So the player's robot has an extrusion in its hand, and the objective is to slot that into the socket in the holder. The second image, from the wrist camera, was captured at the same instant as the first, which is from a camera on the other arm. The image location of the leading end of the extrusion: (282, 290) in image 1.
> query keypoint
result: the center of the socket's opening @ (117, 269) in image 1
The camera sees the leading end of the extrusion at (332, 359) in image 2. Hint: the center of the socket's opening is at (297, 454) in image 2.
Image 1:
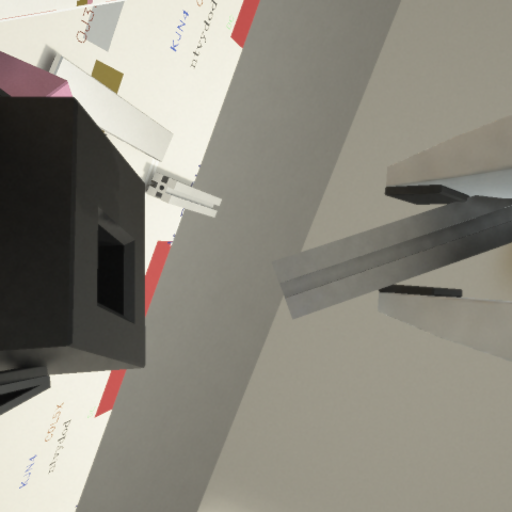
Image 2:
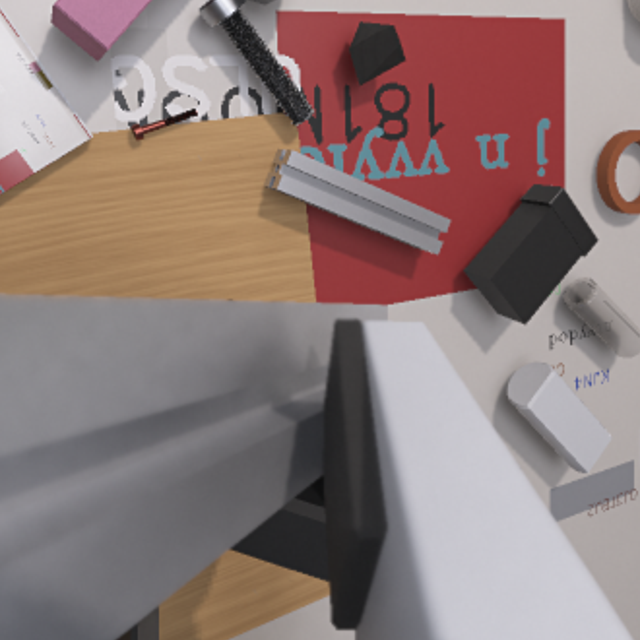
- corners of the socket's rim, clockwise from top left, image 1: (101, 218), (132, 244), (132, 315), (100, 298)
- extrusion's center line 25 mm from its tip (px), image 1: (372, 259)
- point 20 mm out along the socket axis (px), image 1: (217, 264)
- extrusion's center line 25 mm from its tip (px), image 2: (257, 379)
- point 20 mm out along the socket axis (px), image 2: (286, 496)
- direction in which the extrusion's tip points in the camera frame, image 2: [0.32, 0.18, 0.93]
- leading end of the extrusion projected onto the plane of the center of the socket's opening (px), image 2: (336, 330)
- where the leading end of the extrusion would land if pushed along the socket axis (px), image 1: (154, 297)
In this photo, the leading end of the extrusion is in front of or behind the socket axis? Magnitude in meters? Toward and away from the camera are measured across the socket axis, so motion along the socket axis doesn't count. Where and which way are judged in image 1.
0.0221 m behind
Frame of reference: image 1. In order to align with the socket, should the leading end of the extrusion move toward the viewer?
yes
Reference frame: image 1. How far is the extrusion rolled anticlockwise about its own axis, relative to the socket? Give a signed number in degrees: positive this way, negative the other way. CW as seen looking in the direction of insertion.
15
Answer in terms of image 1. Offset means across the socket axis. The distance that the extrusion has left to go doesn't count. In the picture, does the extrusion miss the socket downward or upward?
It misses downward in the picture.
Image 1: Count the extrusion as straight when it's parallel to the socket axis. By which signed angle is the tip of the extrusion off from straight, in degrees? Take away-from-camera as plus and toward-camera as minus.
-5°
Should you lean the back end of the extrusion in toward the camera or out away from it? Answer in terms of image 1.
toward
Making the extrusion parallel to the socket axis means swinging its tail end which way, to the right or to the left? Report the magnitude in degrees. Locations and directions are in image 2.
16 degrees right
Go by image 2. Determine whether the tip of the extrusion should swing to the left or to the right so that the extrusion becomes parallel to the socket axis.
left
